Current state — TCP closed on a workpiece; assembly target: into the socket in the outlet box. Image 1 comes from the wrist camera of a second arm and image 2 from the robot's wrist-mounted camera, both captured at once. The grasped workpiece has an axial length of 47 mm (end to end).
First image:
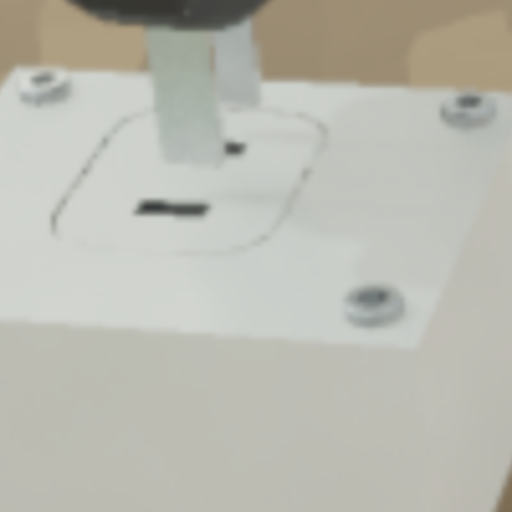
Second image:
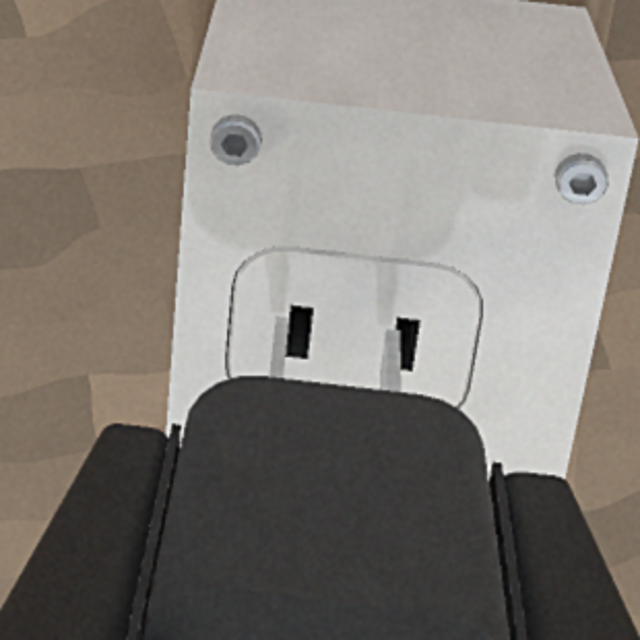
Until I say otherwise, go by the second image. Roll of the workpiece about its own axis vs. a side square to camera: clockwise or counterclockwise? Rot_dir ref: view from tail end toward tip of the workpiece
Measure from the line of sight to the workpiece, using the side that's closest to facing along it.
Clockwise
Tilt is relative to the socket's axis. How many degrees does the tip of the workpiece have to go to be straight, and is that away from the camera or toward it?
3°, toward the camera
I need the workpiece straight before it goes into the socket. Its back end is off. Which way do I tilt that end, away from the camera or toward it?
Away from the camera.
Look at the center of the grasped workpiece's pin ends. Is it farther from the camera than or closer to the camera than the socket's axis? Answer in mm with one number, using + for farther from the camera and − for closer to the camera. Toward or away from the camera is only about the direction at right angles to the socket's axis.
-2.4
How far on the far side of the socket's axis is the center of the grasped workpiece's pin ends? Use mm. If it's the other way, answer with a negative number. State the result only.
-2.4
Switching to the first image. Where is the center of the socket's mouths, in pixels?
(191, 177)
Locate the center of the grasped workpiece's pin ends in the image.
(213, 133)
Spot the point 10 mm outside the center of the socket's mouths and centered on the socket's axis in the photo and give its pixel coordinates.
(176, 89)
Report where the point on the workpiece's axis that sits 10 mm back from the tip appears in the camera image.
(203, 43)
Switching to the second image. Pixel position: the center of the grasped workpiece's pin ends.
(334, 344)
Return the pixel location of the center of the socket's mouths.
(352, 338)
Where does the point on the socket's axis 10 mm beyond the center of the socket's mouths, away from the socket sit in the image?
(350, 399)
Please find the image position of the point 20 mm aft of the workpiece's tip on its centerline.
(330, 474)
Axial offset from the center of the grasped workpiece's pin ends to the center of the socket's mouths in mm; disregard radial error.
4.0 mm
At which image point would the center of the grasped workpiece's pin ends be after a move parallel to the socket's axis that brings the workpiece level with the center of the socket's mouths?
(335, 320)
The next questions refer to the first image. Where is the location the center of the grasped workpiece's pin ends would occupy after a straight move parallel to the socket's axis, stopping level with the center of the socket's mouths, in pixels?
(219, 168)
